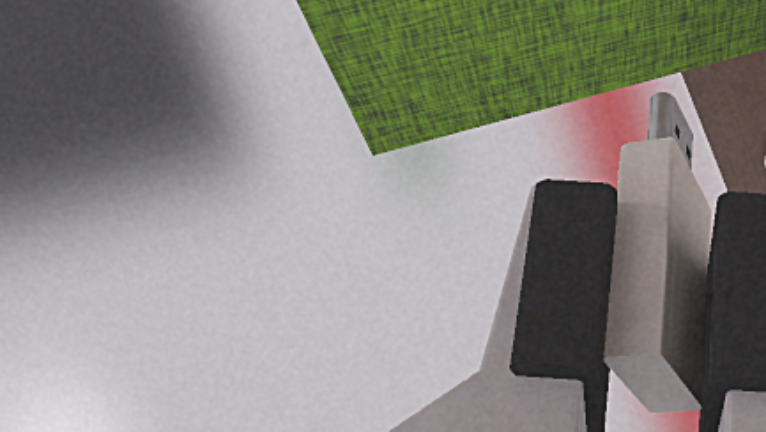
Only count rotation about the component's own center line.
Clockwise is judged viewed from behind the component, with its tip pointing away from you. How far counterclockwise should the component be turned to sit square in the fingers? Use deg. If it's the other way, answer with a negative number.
-19
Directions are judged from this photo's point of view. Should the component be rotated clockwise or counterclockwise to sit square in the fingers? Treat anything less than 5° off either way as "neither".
clockwise
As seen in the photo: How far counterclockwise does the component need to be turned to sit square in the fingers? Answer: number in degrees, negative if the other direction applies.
-19
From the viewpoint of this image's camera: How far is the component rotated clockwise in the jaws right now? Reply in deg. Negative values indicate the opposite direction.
-19
